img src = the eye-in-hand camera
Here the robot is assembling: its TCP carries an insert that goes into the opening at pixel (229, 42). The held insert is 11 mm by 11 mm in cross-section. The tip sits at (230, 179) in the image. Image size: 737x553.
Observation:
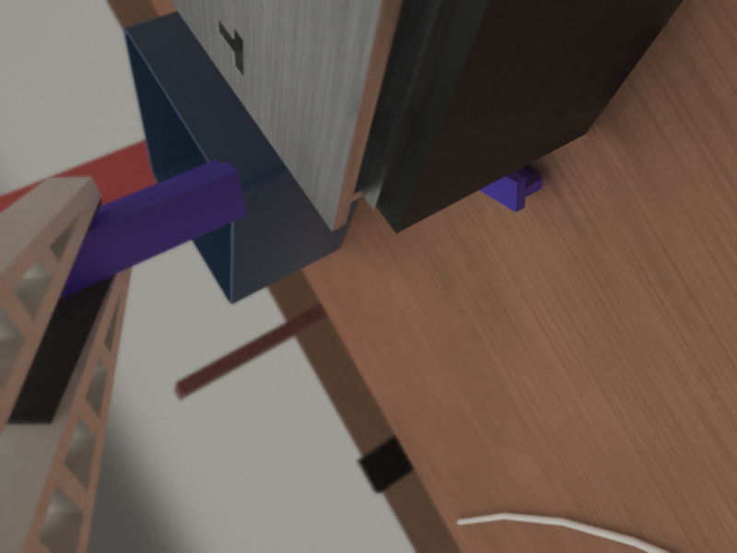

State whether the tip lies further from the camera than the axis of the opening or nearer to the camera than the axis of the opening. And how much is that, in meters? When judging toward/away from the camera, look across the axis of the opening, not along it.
nearer, 0.0194 m

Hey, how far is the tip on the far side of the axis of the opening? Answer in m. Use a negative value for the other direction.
-0.0194

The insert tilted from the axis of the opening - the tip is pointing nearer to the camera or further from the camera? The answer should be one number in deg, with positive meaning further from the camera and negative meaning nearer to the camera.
1

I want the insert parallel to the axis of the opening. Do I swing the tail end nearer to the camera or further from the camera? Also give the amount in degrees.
further, 1°

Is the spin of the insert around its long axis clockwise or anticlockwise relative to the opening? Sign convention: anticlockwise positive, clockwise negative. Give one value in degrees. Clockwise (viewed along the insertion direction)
22
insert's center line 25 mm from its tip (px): (107, 230)
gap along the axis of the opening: 0.0175 m
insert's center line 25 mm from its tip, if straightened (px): (108, 233)
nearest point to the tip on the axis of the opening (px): (156, 68)
